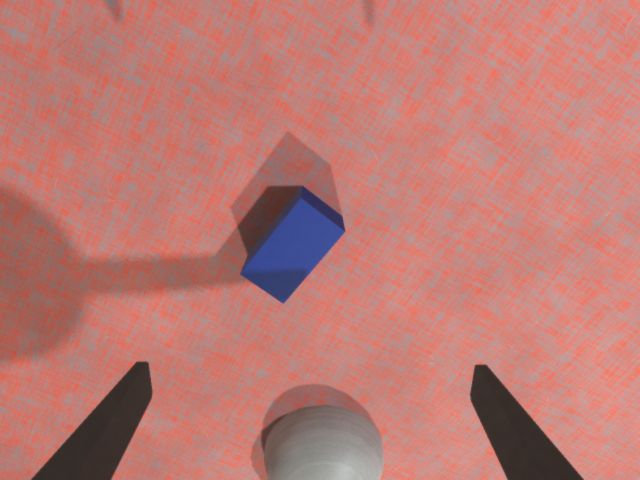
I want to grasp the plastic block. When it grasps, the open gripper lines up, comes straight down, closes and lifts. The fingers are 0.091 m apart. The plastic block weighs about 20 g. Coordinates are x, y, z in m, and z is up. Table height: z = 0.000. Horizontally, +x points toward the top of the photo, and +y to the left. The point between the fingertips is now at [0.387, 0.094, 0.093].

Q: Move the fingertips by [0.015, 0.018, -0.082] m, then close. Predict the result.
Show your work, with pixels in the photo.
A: Open fingertips: [171, 232] and [375, 234]
Their height above the table: 0.011 m
Way in: clear.
The fingers overlap it by 0.011 m from their tips.
Width at the pads: 0.032 m
Once gripped, the pads press on it head-on.
Weight: about 20 g
Center of mass: [293, 244], 0.007 m horizontally from the middle of where it's gripped
The pads can hold that.
Answer: It's held firmly, and lifts cleanly.
